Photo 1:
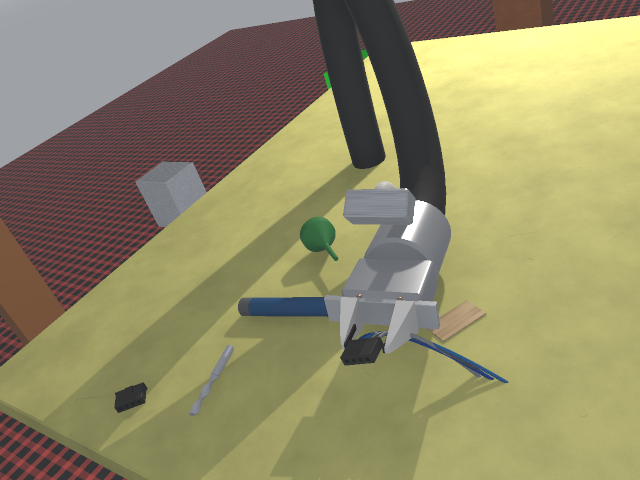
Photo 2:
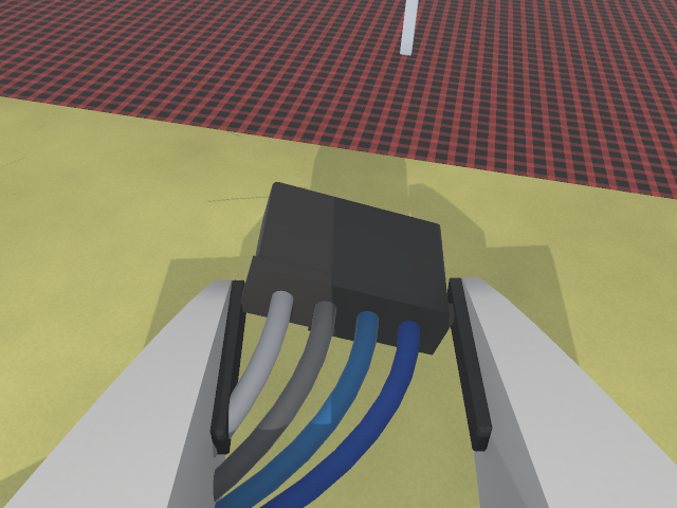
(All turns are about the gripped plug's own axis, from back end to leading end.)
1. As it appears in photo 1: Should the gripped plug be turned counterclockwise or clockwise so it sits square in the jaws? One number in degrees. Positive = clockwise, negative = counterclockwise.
17
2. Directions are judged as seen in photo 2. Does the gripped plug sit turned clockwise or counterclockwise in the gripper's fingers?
Clockwise
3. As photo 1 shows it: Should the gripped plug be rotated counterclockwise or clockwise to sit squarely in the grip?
Clockwise
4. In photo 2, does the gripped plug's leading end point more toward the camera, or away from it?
Away
